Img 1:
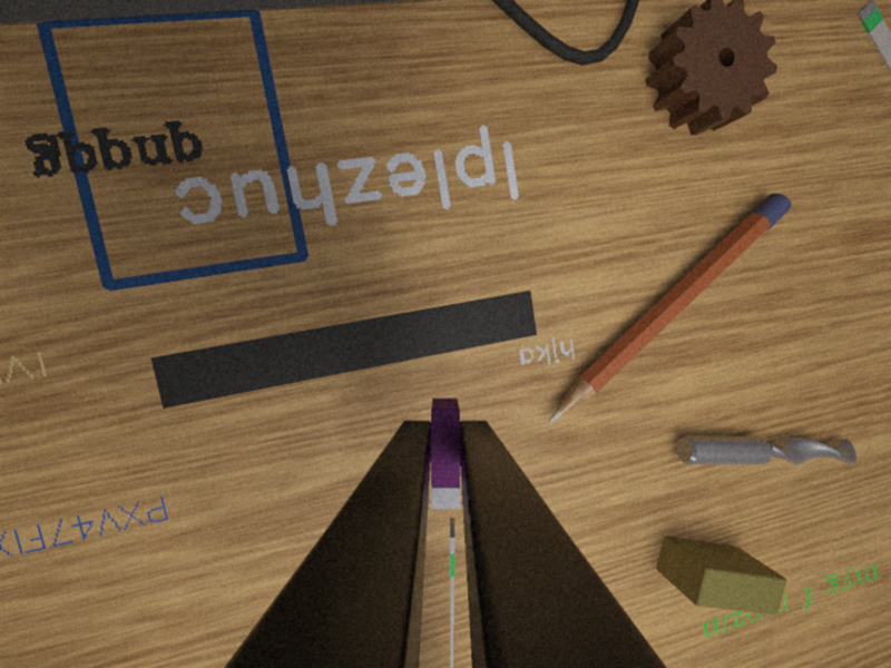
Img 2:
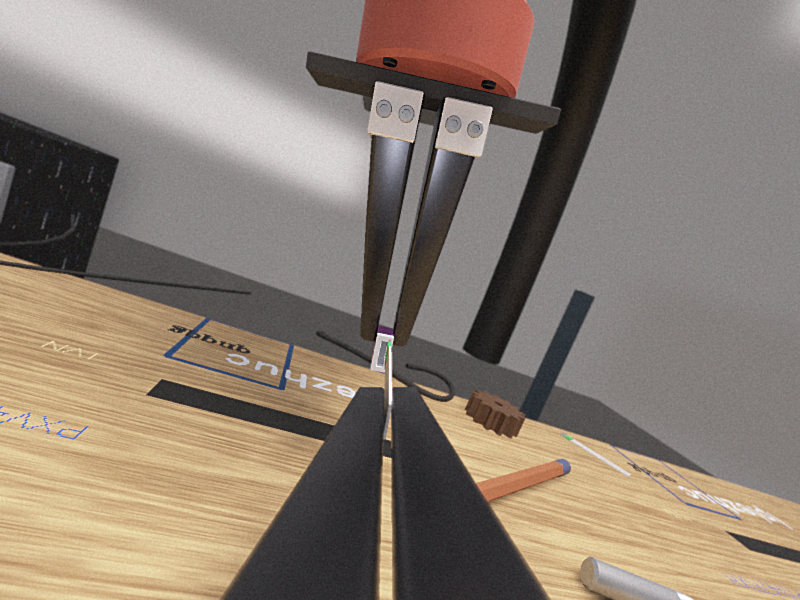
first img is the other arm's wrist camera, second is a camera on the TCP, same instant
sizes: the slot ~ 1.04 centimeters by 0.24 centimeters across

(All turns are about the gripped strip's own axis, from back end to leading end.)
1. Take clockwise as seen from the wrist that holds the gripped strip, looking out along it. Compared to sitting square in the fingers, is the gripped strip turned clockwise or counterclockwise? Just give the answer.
Clockwise

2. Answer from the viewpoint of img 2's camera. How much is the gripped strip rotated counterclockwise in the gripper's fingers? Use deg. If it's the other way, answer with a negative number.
-9

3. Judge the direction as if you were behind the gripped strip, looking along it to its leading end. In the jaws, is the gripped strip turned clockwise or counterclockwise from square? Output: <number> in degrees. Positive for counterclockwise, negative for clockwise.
-9

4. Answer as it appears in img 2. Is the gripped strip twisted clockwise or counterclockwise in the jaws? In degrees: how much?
Clockwise, 9 degrees
